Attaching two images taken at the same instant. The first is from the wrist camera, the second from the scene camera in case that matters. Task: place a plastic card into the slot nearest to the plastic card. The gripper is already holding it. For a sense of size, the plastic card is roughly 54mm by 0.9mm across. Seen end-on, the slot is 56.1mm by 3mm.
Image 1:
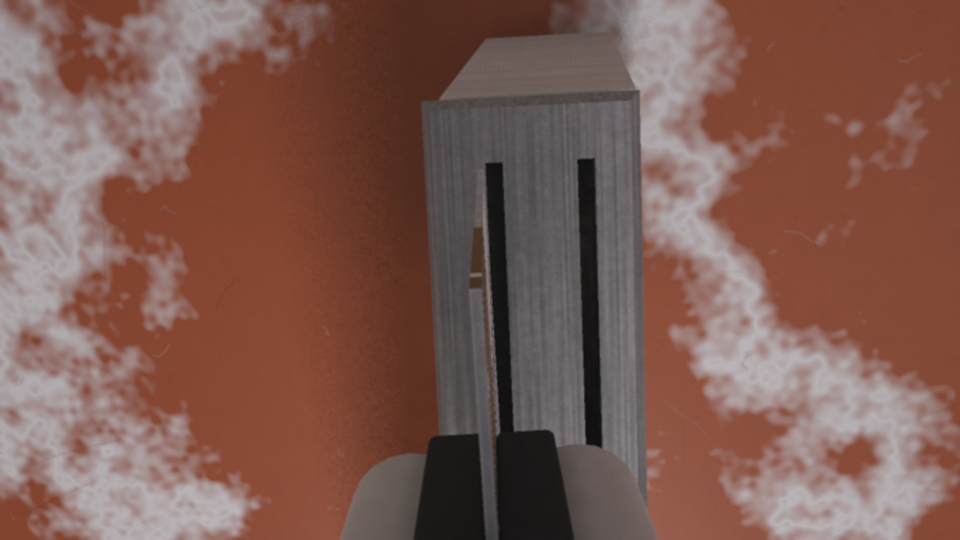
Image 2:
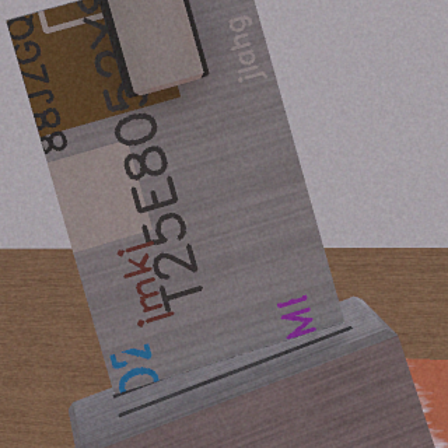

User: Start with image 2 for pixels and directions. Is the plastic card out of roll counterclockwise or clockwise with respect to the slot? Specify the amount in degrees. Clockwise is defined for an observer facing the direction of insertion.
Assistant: 1° counterclockwise
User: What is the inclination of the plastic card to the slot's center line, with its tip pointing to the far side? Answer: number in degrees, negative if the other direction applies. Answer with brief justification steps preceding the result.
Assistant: Tip at (230, 358)
50 mm back along its center line: (169, 143)
If it were straight, that would be at (158, 149)
The difference has a component of 3.5 px to the far side
At about 0.71 px/mm, that's 3.5 / 0.71 = 4.9 mm
Its back end leans asin(4.9 / 50) = 6° that way, so its tip points to the near side
Final answer: -6
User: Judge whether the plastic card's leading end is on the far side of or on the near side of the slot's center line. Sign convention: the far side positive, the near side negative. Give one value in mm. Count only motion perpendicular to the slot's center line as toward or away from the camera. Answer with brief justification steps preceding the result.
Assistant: Image 2: tip at (230, 358), slot at (236, 371)
Image 1: tip at (490, 324), slot at (500, 322)
Let g be the gap along the axis, d the offset away from image 2's camera, and s the offset to the right in image 2
s ≈ -0.3 mm
In image 2 it looks 3.2 mm out along the axis: 0.96 g + 0.29 d = 3.2
In image 1 it looks -1.5 mm across the axis (right is positive): 0.94 d + 0.33 s = -1.5
Solving: g = 3.8 mm, d = -1.5 mm
Final answer: -1.5
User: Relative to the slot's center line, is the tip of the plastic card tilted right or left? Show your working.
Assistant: Tip at (230, 358)
50 mm back along its center line: (169, 143)
If it were straight, that would be at (158, 149)
The difference has a component of 12.9 px right
At about 4.55 px/mm, that's 12.9 / 4.55 = 2.8 mm
Its back end leans asin(2.8 / 50) = 3° that way, so its tip points left
Final answer: left
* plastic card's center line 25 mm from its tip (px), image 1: (491, 371)
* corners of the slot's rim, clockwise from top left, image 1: (485, 162), (502, 162), (515, 473), (499, 473)
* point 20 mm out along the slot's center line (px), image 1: (490, 349)
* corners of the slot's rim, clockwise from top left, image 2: (117, 413), (350, 325), (353, 328), (119, 417)
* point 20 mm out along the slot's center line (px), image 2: (208, 289)
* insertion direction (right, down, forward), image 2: [0.31, 0.94, 0.16]
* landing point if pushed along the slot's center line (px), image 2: (236, 373)
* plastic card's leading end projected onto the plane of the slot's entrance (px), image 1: (492, 320)
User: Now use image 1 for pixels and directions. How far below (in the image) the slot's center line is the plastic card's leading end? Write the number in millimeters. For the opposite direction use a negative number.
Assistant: -0.3
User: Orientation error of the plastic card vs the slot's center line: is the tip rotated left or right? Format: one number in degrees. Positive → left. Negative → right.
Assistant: 6
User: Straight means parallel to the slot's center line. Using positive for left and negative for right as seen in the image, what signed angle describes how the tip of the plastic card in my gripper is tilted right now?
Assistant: 6°
